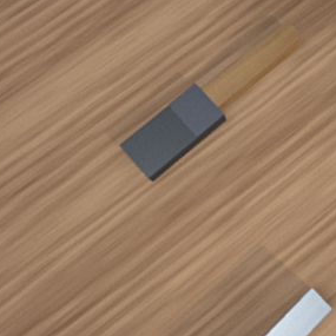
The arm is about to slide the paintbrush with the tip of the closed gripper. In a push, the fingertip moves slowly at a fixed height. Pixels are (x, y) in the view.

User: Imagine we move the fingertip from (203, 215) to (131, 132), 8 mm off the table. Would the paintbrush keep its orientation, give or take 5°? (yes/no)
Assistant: no
